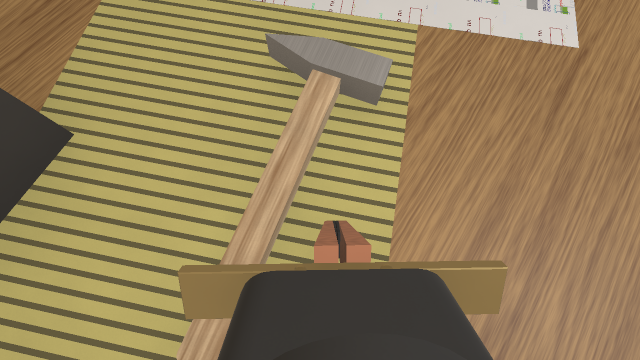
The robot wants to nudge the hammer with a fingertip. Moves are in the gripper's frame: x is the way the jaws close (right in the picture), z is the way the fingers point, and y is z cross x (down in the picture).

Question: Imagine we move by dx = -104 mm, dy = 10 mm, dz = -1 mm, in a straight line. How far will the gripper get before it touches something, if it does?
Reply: About 28 mm
